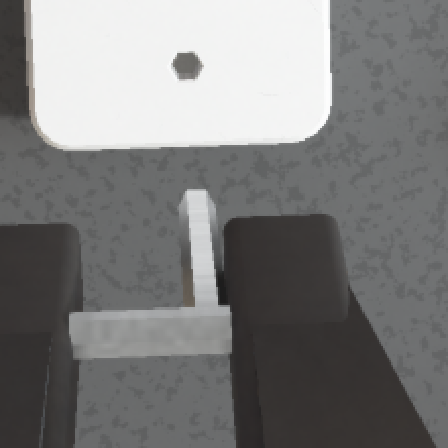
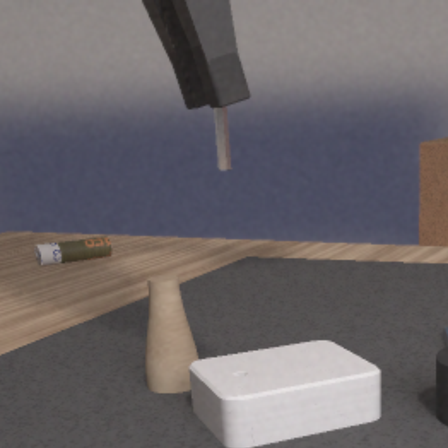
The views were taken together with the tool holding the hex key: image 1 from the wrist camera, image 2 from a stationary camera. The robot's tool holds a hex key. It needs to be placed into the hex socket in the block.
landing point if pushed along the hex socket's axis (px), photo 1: (187, 65)
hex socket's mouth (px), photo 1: (185, 66)
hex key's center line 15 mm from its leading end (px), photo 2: (220, 115)
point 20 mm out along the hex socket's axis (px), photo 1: (187, 101)
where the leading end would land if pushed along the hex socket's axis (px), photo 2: (240, 373)
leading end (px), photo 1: (196, 205)

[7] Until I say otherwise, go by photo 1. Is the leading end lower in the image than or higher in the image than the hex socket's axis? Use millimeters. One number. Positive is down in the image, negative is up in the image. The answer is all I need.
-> -0.1

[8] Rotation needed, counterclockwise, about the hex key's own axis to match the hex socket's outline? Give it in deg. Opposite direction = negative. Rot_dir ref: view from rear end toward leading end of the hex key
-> 0
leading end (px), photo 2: (225, 169)
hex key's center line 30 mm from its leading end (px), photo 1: (207, 317)
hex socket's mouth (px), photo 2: (240, 373)
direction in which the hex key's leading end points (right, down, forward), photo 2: [0.03, 0.93, 0.36]
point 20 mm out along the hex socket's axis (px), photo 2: (235, 313)
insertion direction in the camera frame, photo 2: [0.04, 0.93, 0.36]

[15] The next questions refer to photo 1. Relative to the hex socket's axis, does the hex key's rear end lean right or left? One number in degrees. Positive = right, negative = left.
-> 0
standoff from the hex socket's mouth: 62.9 mm
